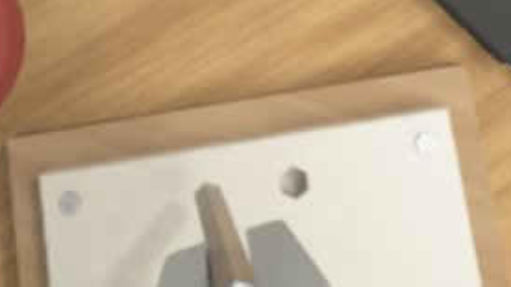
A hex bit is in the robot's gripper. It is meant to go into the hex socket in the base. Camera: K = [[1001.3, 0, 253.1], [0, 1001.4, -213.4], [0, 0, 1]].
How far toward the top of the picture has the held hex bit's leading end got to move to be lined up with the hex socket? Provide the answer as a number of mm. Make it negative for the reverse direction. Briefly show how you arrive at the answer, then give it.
Leading end at (208,197), hex socket at (294,182)
Gap along the axis ≈ 17.1 mm
Pushed straight in, it lands at (210,183)
Its miss has a component of 0.2 px toward the bottom of the picture
Scale that way ≈ 5.7 px/mm
Offset = 0.2 / 5.7 = 0.0 mm
So: 0.0
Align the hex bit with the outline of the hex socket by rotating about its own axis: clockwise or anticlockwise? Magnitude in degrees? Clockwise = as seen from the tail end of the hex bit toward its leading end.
clockwise, 8°
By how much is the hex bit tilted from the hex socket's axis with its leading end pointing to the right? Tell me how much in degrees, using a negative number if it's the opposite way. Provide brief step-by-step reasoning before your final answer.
Leading end at (208,197)
50 mm back along its center line: (232,274)
If it were straight, that would be at (200,260)
The difference has a component of 32.4 px to the right
At about 8.2 px/mm, that's 32.4 / 8.2 = 4.0 mm
Its tail end leans asin(4.0 / 50) = 5° that way, so its leading end points to the left
So: -5
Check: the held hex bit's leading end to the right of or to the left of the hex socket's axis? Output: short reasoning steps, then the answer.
Leading end at (208,197), hex socket at (294,182)
Gap along the axis ≈ 17.1 mm
Pushed straight in, it lands at (210,183)
Its miss has a component of 83.5 px to the left
Scale that way ≈ 5.34 px/mm
Offset = 83.5 / 5.34 = 15.6 mm
So: left
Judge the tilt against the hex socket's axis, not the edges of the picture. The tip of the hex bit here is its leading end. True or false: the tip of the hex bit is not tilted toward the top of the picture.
False
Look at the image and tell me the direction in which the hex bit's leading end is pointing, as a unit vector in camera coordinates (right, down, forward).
[-0.10, 0.21, 0.97]
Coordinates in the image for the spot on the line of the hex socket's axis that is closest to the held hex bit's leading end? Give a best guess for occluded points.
(300,196)
